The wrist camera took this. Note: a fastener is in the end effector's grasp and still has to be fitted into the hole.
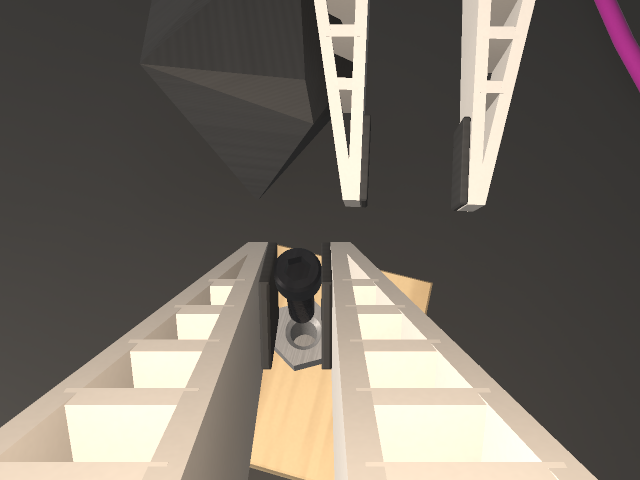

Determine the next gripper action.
It's lined up and straight, so push it straight in.
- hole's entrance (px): (303, 331)
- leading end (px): (301, 311)
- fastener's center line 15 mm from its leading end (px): (299, 288)
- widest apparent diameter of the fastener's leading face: 25 px
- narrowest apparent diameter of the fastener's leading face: 24 px
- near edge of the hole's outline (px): (304, 345)
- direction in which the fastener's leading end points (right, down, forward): [0.01, 0.43, 0.90]
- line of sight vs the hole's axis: 17 degrees
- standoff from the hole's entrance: 16.3 mm
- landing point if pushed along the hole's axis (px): (303, 332)
